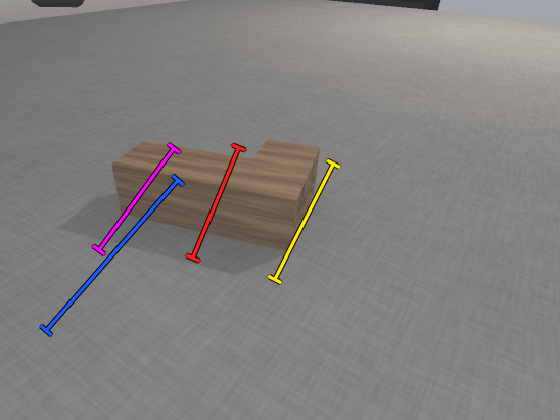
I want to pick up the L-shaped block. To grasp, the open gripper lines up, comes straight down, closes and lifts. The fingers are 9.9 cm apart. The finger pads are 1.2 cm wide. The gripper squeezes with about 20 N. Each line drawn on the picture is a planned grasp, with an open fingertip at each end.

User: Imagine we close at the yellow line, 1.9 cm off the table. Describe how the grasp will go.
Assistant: A finger catches its edge, and pushes it aside.
